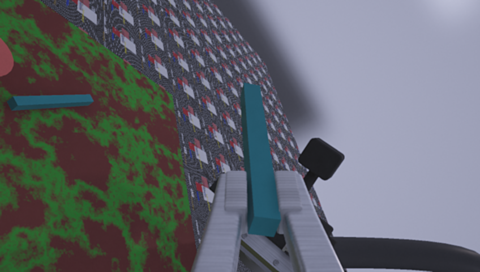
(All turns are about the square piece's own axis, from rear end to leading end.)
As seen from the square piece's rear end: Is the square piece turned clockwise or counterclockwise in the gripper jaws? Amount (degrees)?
clockwise, 12°
